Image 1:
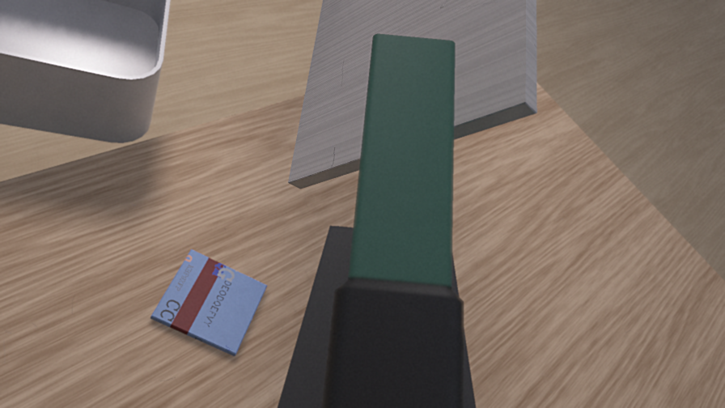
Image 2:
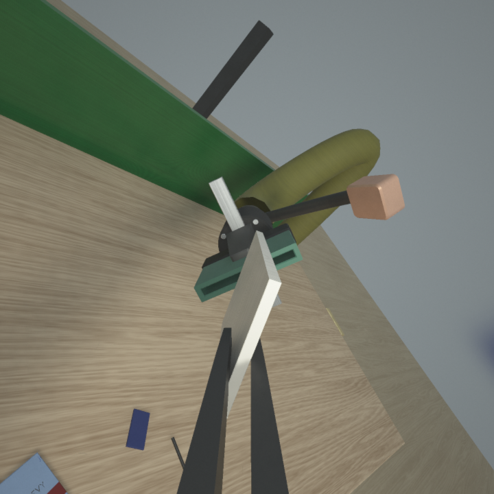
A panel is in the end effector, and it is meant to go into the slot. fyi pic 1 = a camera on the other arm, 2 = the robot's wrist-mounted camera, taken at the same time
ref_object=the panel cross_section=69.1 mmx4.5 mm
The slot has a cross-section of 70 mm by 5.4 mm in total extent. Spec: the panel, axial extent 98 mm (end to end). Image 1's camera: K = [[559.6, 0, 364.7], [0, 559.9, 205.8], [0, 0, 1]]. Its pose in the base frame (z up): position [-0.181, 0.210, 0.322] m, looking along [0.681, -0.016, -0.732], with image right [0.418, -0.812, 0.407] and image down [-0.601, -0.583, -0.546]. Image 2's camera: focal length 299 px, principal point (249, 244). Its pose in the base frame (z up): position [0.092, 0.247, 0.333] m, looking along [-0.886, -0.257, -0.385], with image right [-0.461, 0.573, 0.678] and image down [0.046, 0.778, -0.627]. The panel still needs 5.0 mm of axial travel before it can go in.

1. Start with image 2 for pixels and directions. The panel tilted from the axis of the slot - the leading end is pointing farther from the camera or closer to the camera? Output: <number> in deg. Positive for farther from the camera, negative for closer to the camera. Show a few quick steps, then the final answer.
If it were straight, the panel would be seen about 22° from end-on
It's seen about 19° from end-on
Its rear end leans 22 - 19 = 3° closer to the camera, so its leading end points farther from the camera
So: 3
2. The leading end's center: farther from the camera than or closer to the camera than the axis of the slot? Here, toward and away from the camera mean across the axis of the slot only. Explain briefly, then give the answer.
Image 2: leading end at (241, 278), slot at (247, 273)
Image 1: leading end at (391, 154), slot at (393, 163)
Let g be the gap along the axis, d the offset away from image 2's camera, and s the offset to the right in image 2
s ≈ -3.5 mm
In image 2 it looks 3.9 mm out along the axis: 0.36 g + 0.93 d + 0.02 s = 3.9
In image 1 it looks 2.2 mm out along the axis: 0.86 g - 0.23 d + 0.46 s = 2.2
Solving: g = 5.0 mm, d = 2.3 mm
So: farther
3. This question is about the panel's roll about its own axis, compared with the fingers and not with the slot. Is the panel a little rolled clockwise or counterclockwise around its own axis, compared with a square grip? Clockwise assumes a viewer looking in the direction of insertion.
clockwise
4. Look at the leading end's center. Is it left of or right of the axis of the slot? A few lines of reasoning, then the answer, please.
Leading end at (241, 278), slot at (247, 273)
Gap along the axis ≈ 5.0 mm
Pushed straight in, it lands at (242, 276)
Its miss has a component of 5.1 px left
Scale that way ≈ 1.44 px/mm
Offset = 5.1 / 1.44 = 3.5 mm
So: left
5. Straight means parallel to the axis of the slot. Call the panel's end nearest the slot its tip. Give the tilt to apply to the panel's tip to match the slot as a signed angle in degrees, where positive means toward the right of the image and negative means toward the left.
+2°
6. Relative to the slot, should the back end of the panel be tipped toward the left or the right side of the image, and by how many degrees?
Toward the left side, 2 degrees
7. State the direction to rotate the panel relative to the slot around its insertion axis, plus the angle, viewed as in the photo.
clockwise, 45°
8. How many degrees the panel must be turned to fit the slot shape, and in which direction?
45° clockwise
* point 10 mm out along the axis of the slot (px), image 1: (396, 125)
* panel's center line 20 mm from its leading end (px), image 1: (399, 82)
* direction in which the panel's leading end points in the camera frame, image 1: [-0.12, 0.91, -0.39]
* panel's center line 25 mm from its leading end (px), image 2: (241, 292)
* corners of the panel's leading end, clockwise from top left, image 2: (256, 230), (262, 232), (228, 324), (222, 322)
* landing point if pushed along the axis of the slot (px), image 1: (390, 173)
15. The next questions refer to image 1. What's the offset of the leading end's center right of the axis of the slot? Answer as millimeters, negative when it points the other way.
-0.5
